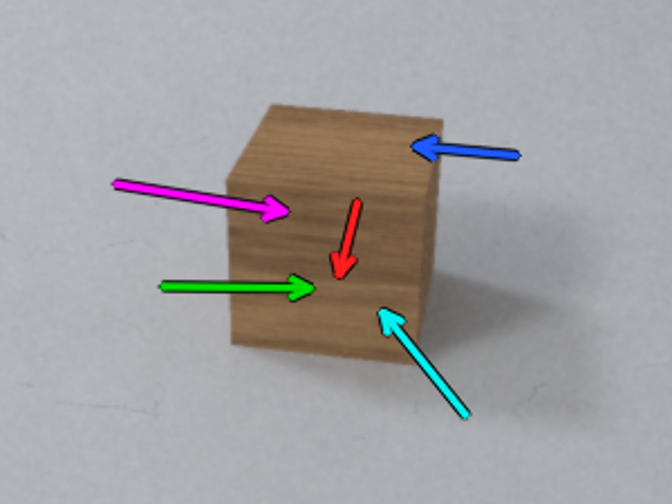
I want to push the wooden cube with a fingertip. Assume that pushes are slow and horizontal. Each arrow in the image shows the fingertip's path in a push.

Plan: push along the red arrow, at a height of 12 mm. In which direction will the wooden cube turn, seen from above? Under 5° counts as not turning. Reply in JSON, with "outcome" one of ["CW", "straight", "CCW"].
{"outcome": "straight"}
